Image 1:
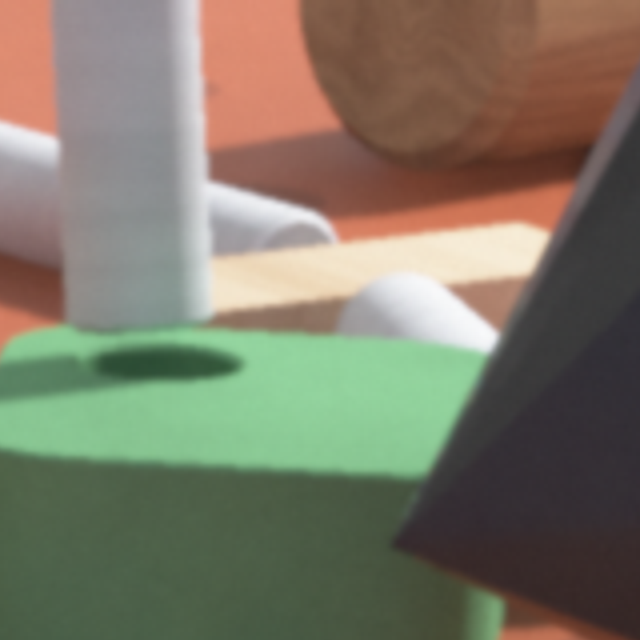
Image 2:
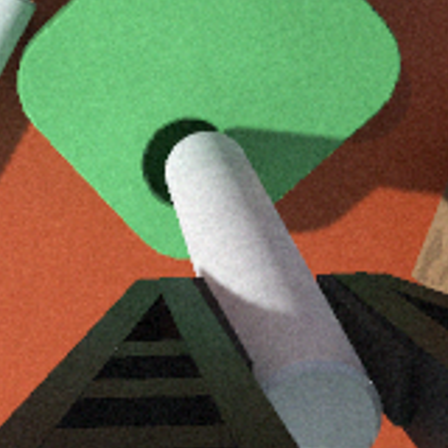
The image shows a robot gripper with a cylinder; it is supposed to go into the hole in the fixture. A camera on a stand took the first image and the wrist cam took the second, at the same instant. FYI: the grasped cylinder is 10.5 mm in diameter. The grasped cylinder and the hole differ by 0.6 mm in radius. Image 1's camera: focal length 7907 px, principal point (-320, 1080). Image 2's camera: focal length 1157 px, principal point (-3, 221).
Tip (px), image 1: (140, 327)
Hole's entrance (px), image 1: (158, 361)
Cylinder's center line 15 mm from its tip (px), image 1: (129, 117)
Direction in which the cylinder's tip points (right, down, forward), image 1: [0.06, 0.98, 0.19]
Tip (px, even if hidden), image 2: (205, 169)
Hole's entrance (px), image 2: (190, 164)
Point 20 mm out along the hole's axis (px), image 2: (214, 191)
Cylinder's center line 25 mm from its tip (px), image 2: (236, 239)
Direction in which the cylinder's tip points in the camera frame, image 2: [0.04, -0.35, 0.94]
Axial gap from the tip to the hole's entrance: 2.6 mm
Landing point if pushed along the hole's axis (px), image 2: (202, 165)
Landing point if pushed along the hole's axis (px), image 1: (139, 363)
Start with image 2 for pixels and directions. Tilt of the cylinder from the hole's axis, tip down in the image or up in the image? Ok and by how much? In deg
9° up
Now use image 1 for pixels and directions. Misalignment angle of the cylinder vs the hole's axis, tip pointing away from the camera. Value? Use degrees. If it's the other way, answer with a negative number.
-7
